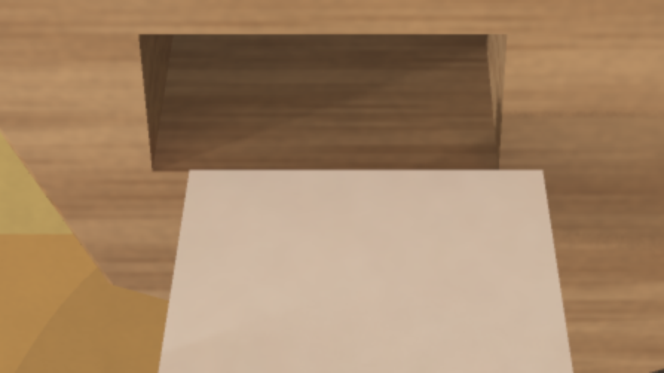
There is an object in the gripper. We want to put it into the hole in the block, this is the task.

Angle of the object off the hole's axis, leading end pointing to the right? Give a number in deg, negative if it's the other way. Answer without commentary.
0

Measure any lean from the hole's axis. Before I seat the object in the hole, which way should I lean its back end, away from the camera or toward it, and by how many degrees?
Away from the camera, by 6 degrees.

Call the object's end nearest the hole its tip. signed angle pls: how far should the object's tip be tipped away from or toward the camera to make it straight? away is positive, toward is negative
-6°
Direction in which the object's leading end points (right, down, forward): [0.00, -0.49, 0.87]
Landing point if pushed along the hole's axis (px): (366,151)
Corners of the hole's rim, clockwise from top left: (138,34), (507,34), (498,172), (152,171)
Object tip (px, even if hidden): (366,221)

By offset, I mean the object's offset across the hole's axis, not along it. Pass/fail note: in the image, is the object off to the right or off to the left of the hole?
Off to the right

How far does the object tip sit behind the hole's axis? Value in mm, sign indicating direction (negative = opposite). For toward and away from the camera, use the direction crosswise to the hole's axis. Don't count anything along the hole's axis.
3.5
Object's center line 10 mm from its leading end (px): (365,347)
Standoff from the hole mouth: 5.7 mm
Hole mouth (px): (324,105)
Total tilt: 6 deg
